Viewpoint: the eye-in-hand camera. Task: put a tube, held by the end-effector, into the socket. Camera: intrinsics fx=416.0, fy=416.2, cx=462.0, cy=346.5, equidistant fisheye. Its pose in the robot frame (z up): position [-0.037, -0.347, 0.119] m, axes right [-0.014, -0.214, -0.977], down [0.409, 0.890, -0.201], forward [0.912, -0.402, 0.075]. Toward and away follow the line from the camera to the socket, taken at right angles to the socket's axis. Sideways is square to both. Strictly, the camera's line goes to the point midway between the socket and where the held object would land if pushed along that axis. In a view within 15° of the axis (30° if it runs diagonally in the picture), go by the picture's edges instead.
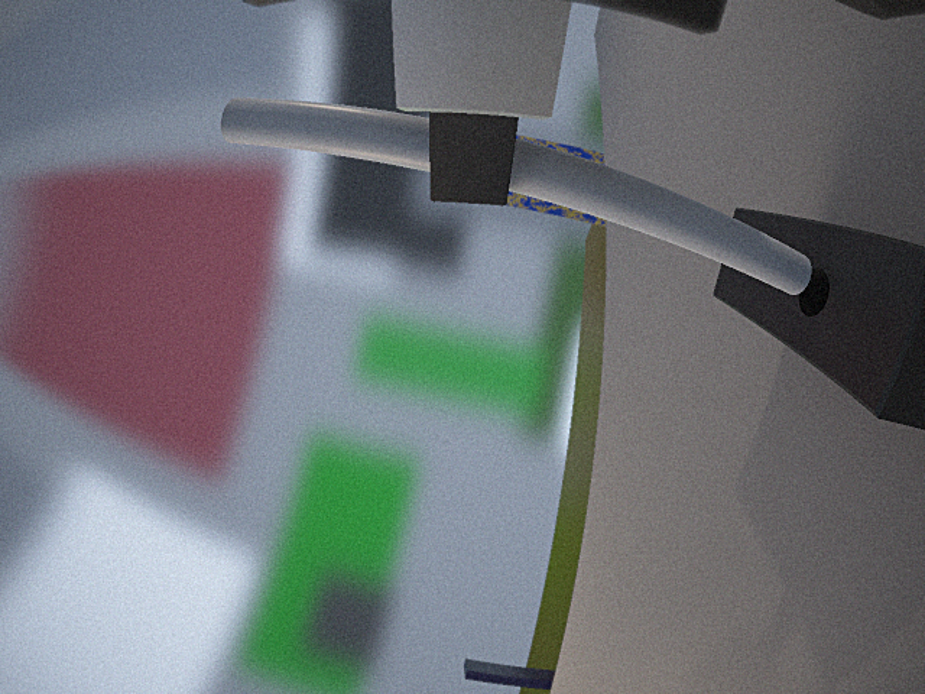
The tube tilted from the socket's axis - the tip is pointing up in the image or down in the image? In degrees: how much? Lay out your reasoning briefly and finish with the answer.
Tip at (796, 274)
50 mm back along its center line: (633, 202)
If it were straight, that would be at (623, 218)
The difference has a component of 17.0 px up in the image
At about 4.55 px/mm, that's 17.0 / 4.55 = 3.7 mm
Its back end leans asin(3.7 / 50) = 4° that way, so its tip points down in the image
Final answer: down, 4°
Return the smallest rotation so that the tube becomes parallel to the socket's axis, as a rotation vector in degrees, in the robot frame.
[1, 7, 0]
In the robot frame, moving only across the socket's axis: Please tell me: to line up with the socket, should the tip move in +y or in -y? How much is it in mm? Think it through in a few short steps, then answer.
Move down in the image ≈ 2.7 mm, along [0.71, 0.71, 0.00]
Move away from the camera ≈ -3.6 mm, along [0.71, -0.71, 0.00]
y: 2.7 × 0.71 + -3.6 × -0.71 = 4.5 mm
Final answer: +y, 4.5 mm
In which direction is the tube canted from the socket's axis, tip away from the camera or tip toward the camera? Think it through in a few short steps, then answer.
Tip at (796, 274)
50 mm back along its center line: (633, 202)
If it were straight, that would be at (623, 218)
The difference has a component of 5.3 px toward the camera
At about 1.13 px/mm, that's 5.3 / 1.13 = 4.7 mm
Its back end leans asin(4.7 / 50) = 5° that way, so its tip points away from the camera
Final answer: away
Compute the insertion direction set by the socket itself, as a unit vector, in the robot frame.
[0.00, 0.00, -1.00]
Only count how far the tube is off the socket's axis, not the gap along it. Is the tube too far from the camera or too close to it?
Too far from the camera, by 3.6 mm.
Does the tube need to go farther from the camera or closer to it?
Closer to the camera, by 3.6 mm.
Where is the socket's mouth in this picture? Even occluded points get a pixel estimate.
(813, 292)
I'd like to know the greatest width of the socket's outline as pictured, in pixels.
49 px
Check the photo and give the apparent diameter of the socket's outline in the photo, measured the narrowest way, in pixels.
30 px
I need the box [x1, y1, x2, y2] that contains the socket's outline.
[798, 268, 829, 316]
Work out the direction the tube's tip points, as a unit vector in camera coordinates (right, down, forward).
[0.97, 0.24, 0.04]
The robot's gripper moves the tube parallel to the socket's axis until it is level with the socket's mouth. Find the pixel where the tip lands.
(808, 279)
